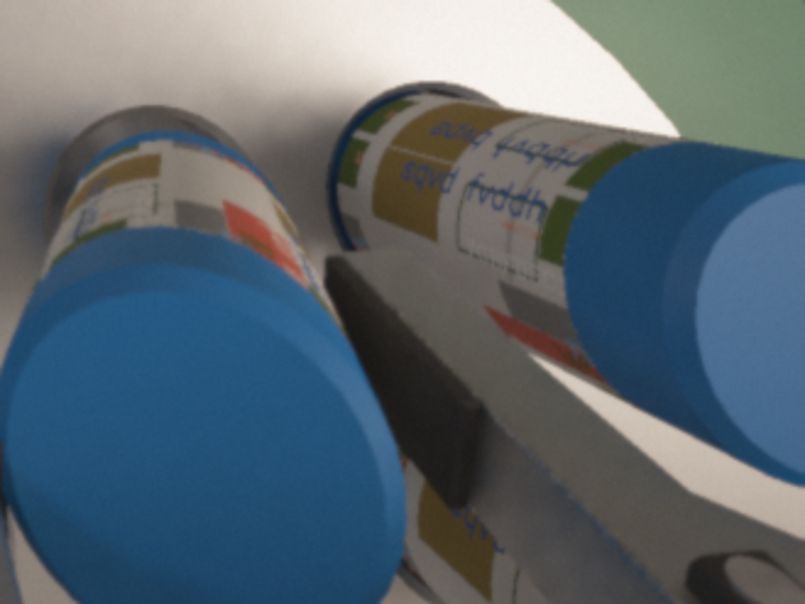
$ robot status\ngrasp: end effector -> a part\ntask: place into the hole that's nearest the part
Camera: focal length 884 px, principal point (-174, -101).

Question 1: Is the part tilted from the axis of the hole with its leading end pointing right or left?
Right

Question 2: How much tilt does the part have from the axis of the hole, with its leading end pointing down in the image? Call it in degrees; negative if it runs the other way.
-1

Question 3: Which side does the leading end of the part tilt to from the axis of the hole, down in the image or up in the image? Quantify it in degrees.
Up, 1°

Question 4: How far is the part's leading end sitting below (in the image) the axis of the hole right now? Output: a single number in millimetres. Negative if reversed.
0.0

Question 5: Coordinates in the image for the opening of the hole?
(156, 221)

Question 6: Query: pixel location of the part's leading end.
(176, 235)

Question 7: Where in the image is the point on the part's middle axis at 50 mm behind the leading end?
(179, 349)

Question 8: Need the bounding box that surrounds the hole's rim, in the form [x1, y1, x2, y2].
[52, 115, 260, 329]

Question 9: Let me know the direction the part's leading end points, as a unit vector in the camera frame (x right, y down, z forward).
[0.36, 0.07, 0.93]

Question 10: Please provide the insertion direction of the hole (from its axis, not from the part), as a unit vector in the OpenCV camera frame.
[-0.01, 0.10, 1.00]

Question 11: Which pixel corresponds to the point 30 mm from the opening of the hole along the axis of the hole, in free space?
(230, 272)

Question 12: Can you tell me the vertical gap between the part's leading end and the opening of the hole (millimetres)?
9.2 mm

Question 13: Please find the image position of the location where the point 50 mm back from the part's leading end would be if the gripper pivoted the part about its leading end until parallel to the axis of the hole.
(341, 350)

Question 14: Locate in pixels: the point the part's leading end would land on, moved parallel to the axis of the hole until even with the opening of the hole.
(156, 221)

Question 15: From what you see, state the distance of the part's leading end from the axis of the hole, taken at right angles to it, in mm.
0.1 mm
